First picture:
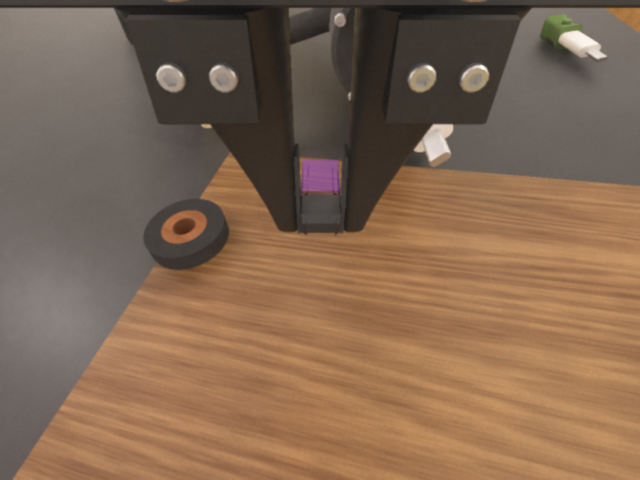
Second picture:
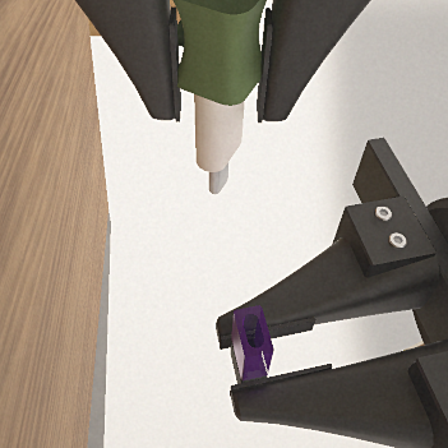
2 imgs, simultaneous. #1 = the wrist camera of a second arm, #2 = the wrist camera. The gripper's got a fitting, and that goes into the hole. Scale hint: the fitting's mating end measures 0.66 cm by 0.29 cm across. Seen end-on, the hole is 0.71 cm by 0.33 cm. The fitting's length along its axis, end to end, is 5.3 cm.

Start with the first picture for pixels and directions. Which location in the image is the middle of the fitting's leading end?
(440, 159)

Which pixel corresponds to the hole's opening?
(320, 169)

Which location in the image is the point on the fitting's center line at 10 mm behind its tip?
(433, 140)

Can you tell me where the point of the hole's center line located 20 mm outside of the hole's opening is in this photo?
(320, 131)

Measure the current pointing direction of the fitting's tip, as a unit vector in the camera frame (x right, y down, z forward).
[0.00, 0.72, -0.70]

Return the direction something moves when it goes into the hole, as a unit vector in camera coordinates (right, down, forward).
[0.00, 0.72, -0.70]

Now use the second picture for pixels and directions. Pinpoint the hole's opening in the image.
(253, 330)

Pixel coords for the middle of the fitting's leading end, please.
(218, 184)

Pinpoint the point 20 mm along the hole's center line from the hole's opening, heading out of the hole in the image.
(260, 283)

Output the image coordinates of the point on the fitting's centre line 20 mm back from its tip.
(219, 126)

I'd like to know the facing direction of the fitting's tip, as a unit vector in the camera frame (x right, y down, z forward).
[-0.01, 0.68, 0.74]

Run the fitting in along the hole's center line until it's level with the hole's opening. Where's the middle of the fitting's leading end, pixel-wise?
(218, 195)

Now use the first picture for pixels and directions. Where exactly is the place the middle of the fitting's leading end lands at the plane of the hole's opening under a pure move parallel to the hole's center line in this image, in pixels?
(443, 168)

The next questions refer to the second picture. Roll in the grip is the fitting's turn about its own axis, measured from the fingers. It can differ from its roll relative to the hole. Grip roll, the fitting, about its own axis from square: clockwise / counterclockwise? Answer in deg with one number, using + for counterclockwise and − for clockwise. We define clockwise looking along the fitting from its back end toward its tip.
-28.1

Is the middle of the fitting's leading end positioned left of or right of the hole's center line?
Left

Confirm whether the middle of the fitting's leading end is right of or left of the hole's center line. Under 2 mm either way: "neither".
Left

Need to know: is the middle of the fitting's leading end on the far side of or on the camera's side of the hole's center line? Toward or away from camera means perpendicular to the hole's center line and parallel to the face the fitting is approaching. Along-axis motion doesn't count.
Far side

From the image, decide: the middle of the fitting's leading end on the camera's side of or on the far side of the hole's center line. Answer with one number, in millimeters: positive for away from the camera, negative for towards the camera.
33.2

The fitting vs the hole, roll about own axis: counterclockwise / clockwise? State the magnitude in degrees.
40.7° clockwise

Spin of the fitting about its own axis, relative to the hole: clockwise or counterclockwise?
Clockwise

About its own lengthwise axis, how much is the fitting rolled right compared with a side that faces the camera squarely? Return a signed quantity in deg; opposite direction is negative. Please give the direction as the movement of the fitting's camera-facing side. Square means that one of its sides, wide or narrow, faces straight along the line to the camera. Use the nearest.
-27.2
